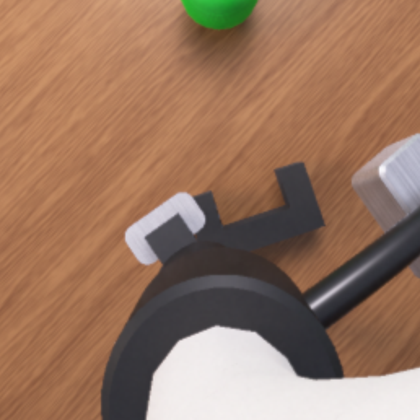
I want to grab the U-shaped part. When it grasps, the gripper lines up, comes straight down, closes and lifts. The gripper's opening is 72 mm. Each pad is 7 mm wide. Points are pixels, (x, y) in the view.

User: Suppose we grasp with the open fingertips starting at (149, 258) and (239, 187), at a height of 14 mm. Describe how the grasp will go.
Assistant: It's held firmly, and lifts cleanly.
